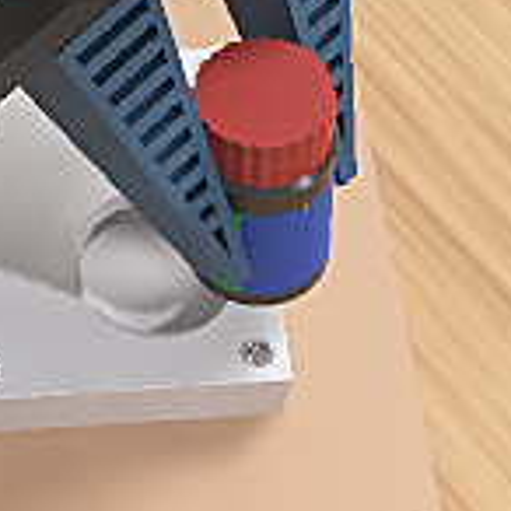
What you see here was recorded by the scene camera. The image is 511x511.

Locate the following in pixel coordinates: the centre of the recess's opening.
(153, 263)
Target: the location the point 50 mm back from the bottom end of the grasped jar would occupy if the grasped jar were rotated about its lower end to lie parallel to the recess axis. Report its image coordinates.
(293, 128)
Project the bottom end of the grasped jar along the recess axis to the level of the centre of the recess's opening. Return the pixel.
(251, 277)
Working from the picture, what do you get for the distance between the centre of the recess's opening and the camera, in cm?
63.6 cm
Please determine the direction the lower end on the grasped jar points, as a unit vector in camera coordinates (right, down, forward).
[0.12, 0.65, 0.75]
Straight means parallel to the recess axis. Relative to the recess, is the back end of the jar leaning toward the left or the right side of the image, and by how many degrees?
Toward the left side, 8 degrees
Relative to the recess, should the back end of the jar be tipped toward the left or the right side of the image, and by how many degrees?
Toward the right side, 8 degrees
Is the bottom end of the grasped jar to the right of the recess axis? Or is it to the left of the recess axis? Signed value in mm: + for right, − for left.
+18.9
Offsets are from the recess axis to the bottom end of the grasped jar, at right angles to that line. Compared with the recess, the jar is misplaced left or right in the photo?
Right
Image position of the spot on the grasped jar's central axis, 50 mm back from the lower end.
(263, 93)
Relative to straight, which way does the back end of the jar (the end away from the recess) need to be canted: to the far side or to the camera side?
Camera side
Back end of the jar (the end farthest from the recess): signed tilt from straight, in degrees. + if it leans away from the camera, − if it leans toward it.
7°
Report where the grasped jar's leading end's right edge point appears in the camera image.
(317, 265)
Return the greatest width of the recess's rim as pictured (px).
146 px
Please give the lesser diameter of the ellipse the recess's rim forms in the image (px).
127 px
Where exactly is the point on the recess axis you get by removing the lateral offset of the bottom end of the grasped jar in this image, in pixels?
(158, 240)
